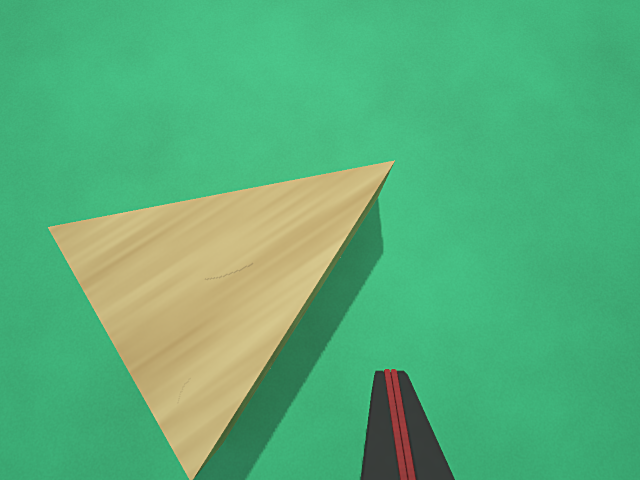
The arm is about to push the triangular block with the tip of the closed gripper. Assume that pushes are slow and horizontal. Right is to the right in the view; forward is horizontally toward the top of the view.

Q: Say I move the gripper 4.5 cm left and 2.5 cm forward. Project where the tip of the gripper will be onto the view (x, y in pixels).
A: (228, 287)

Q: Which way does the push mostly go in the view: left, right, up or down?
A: left

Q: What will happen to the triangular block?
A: It slides along with almost no turn.
